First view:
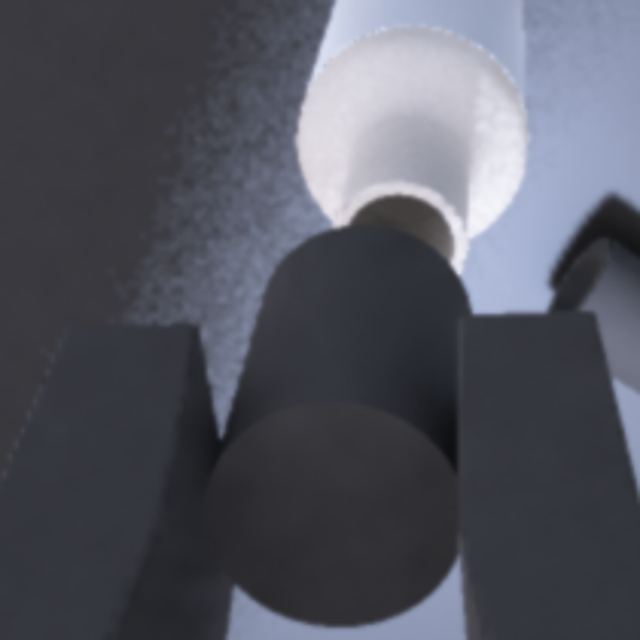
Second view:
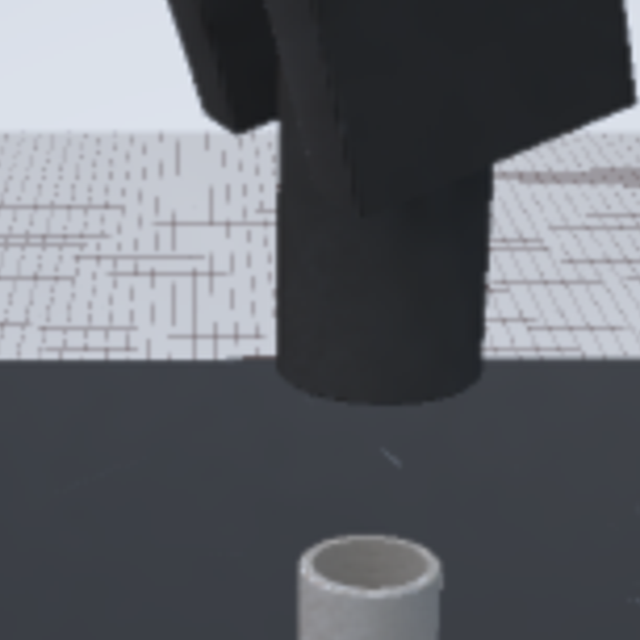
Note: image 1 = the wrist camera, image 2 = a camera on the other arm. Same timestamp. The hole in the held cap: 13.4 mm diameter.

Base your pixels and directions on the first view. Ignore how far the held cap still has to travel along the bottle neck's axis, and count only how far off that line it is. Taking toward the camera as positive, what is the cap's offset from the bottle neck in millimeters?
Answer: 1 mm

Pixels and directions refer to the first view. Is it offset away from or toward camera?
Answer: Toward

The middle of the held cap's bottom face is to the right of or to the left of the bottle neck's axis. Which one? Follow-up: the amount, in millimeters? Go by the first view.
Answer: 2 mm left

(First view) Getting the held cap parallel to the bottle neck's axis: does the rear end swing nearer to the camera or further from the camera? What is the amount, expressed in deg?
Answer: 0°
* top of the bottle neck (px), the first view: (399, 245)
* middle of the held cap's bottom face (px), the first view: (366, 320)
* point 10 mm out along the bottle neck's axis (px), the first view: (393, 290)
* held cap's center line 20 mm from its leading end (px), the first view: (347, 439)
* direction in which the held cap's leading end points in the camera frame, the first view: [0.01, -0.35, 0.94]
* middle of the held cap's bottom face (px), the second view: (378, 369)
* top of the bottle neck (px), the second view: (370, 563)
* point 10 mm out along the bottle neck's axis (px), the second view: (373, 461)
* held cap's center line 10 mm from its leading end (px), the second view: (382, 257)
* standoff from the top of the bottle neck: 18 mm
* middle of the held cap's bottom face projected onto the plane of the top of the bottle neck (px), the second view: (372, 554)
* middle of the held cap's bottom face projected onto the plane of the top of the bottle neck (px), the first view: (380, 236)

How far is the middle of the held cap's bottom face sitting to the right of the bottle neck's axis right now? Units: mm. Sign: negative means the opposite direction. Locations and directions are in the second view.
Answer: 0

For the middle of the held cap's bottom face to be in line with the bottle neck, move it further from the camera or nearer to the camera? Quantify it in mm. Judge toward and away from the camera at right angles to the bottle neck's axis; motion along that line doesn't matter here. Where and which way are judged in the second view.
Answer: 2 mm nearer

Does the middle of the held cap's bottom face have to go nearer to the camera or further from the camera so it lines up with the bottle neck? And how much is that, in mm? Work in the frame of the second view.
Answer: 2 mm nearer
